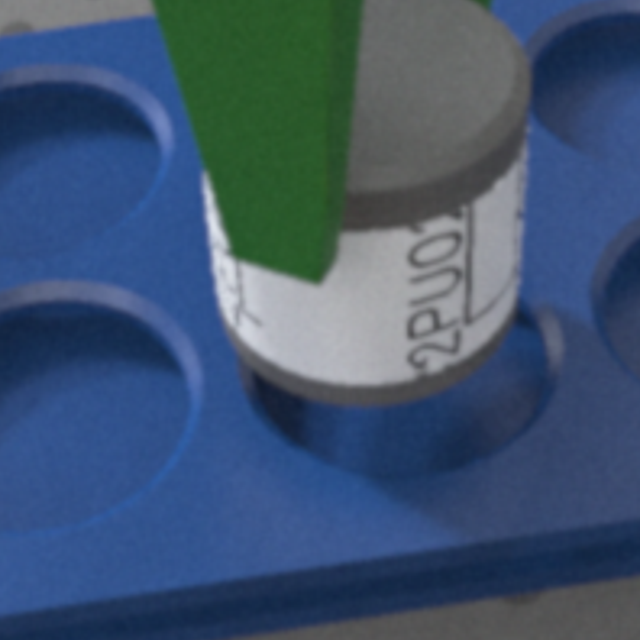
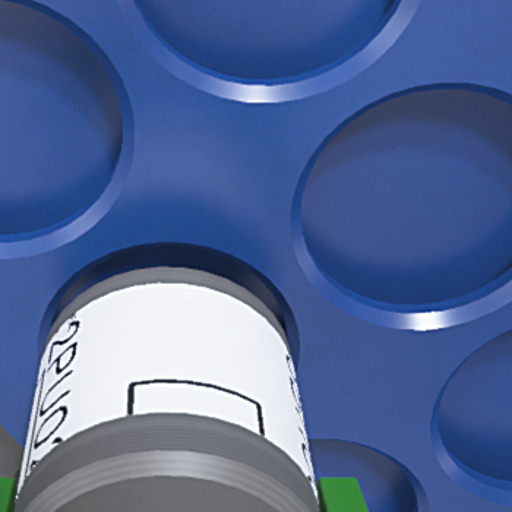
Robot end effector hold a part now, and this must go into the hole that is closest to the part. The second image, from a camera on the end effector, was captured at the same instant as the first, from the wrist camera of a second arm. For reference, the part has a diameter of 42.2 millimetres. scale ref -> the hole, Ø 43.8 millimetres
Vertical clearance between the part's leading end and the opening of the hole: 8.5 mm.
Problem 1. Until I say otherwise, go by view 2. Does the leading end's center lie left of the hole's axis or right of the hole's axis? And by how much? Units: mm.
left, 0.3 mm
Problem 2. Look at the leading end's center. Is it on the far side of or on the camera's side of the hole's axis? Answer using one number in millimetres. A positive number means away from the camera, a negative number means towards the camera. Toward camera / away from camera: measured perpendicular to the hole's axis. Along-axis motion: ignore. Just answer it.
-4.6
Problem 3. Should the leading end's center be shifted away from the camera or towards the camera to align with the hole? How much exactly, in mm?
away, 4.6 mm
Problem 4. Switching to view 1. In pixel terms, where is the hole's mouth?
(400, 348)
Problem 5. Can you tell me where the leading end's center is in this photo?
(368, 301)
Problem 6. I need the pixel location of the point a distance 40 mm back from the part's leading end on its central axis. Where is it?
(362, 88)
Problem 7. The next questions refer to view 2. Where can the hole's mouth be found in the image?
(168, 353)
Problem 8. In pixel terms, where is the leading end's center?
(166, 363)
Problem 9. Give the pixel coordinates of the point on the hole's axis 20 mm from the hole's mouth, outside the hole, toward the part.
(168, 432)
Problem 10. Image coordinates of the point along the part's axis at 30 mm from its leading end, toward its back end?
(166, 500)
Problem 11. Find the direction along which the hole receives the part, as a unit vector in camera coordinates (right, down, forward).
[0.00, -0.46, 0.89]
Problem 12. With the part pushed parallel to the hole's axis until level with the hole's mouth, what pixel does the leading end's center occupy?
(166, 333)
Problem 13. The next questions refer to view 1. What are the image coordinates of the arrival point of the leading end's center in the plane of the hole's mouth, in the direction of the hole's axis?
(370, 340)
